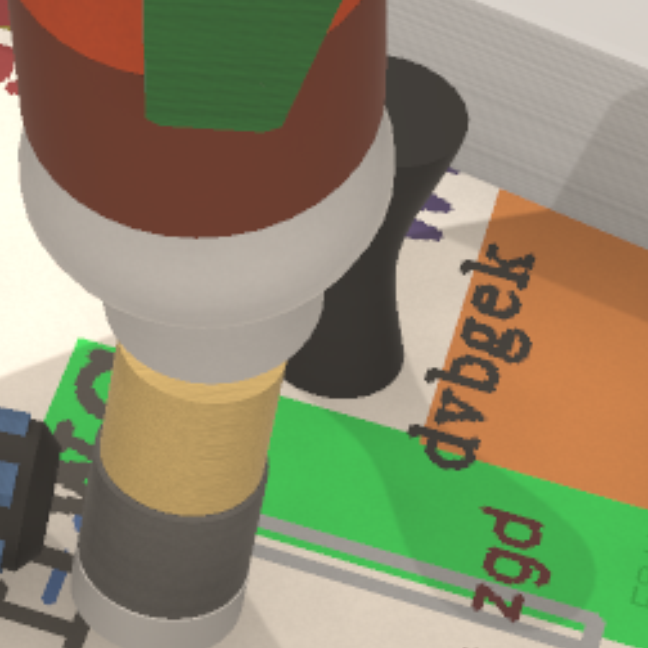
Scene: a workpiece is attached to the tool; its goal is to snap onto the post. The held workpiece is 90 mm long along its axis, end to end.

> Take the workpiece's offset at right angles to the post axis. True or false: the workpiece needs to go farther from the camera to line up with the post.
True

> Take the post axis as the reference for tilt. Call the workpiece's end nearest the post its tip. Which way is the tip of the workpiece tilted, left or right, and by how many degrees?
Right, 8 degrees

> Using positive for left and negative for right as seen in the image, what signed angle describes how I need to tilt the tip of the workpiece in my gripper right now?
8°

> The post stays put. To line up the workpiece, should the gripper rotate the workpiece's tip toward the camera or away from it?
Rotate the tip 13° toward the camera.

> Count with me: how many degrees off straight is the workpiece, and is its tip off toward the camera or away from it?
13 degrees, away from the camera.

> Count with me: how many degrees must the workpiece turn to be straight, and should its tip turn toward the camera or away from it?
13 degrees, toward the camera.
